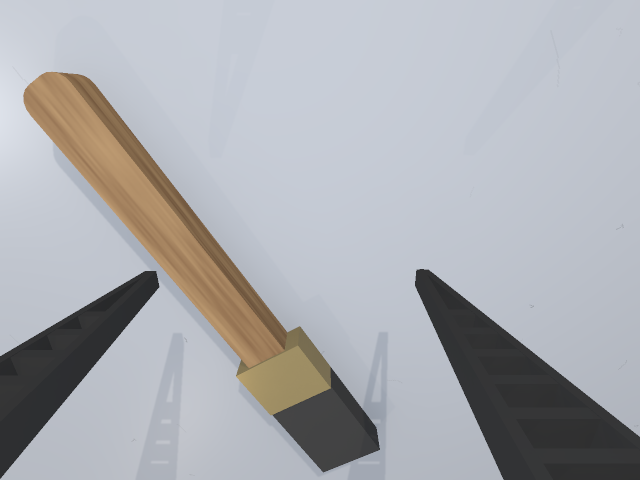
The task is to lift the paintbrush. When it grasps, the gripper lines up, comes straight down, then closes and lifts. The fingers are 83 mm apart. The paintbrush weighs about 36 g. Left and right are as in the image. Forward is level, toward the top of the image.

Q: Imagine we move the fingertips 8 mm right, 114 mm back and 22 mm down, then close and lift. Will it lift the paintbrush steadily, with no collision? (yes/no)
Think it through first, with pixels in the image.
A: Open fingertips: (232, 457) and (397, 458)
Their height above the table: 6 mm
Way in: clear.
The fingers overlap it by 6 mm from their tips.
They meet a corner or a slope.
That's too steep for friction to hold.
Answer: no
